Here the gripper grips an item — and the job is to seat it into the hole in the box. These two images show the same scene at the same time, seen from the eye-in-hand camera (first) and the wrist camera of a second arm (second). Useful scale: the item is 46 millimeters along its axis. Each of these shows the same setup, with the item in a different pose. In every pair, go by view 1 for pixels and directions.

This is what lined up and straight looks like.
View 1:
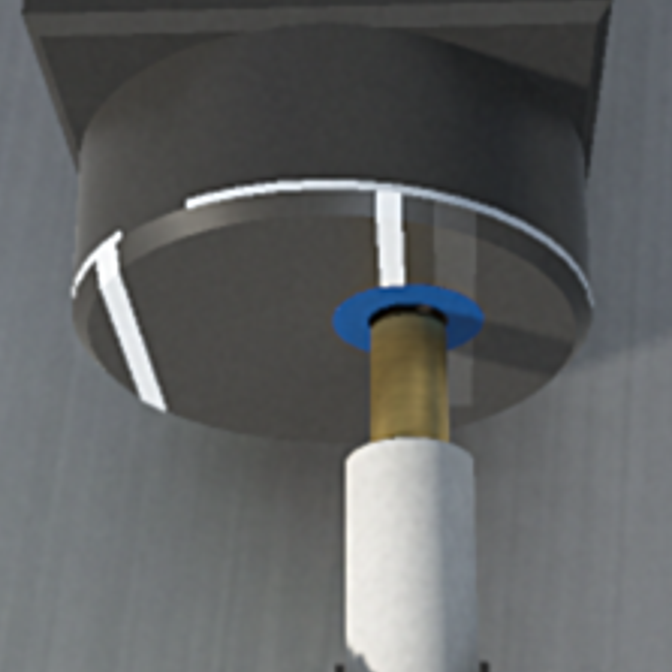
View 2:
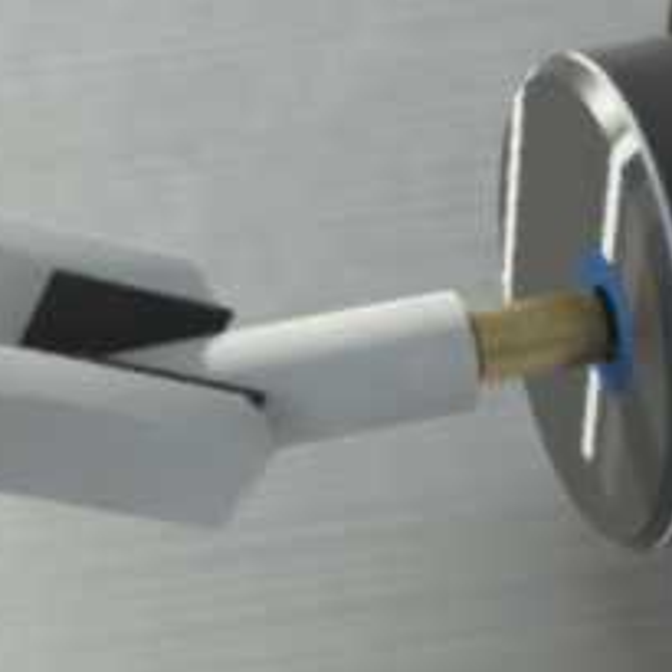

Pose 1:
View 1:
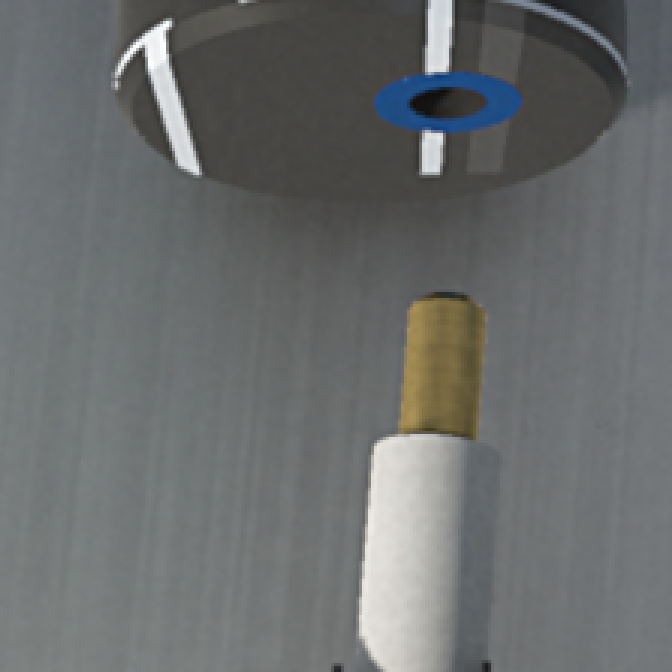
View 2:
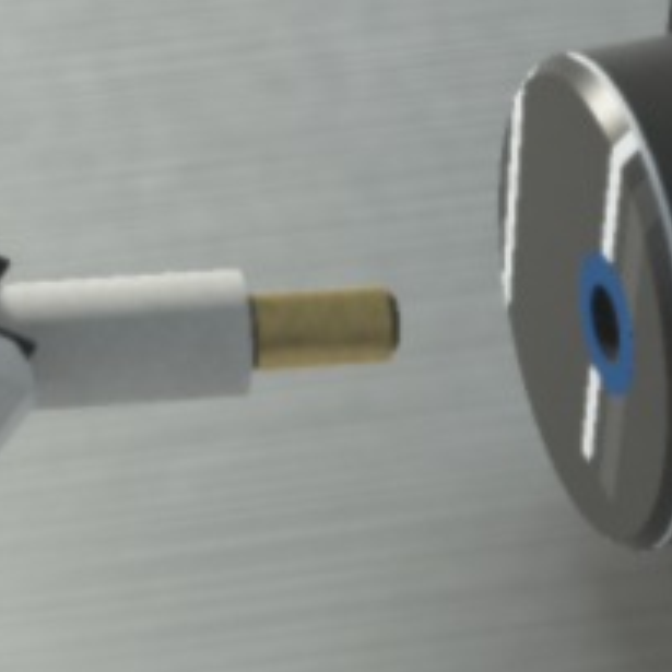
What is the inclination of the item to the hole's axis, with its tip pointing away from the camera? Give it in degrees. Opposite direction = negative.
5
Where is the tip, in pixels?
(449, 302)

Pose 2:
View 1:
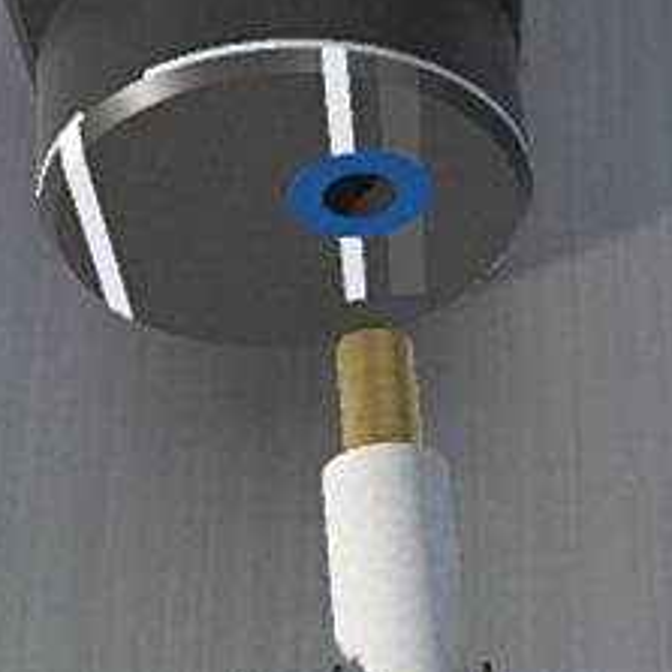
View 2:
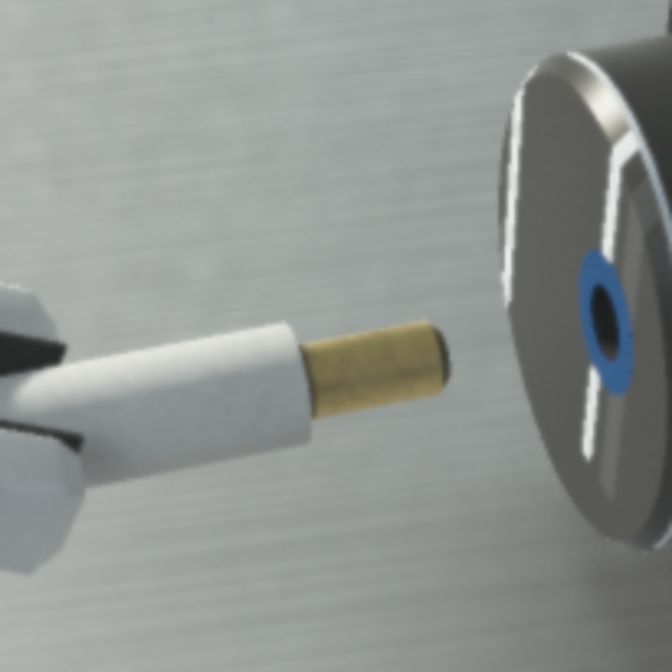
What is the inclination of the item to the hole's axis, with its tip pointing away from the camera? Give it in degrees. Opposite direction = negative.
0
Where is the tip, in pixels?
(373, 338)
